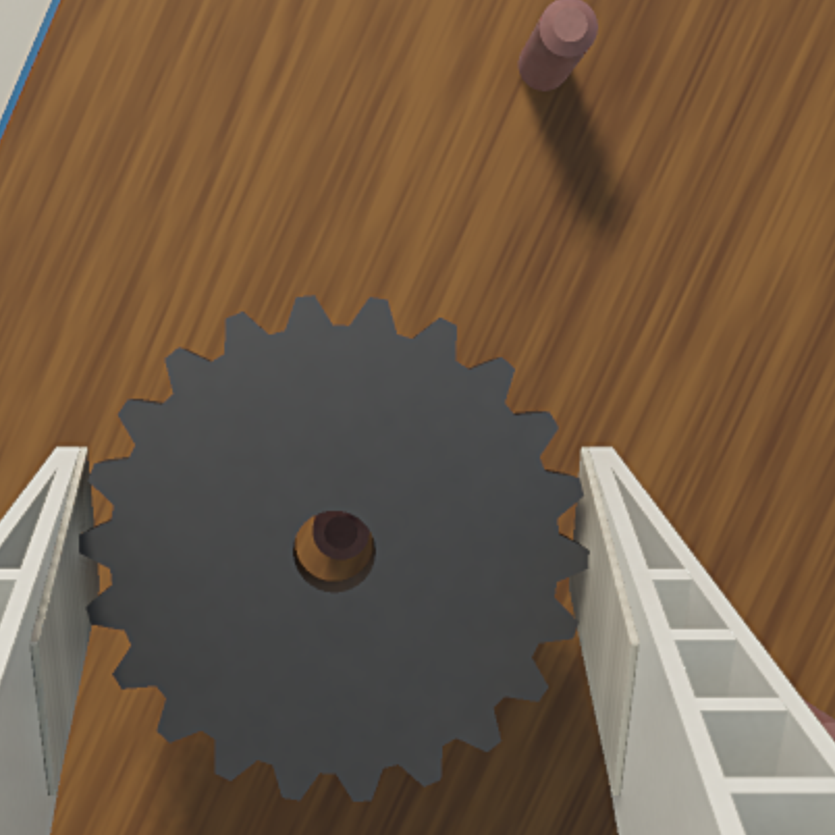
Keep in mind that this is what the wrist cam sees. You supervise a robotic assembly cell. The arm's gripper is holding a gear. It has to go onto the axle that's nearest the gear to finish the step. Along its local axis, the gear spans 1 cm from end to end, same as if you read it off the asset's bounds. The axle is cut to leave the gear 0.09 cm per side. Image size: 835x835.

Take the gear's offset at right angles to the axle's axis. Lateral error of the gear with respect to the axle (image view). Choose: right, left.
Left
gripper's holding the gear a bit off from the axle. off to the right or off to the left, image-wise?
to the left
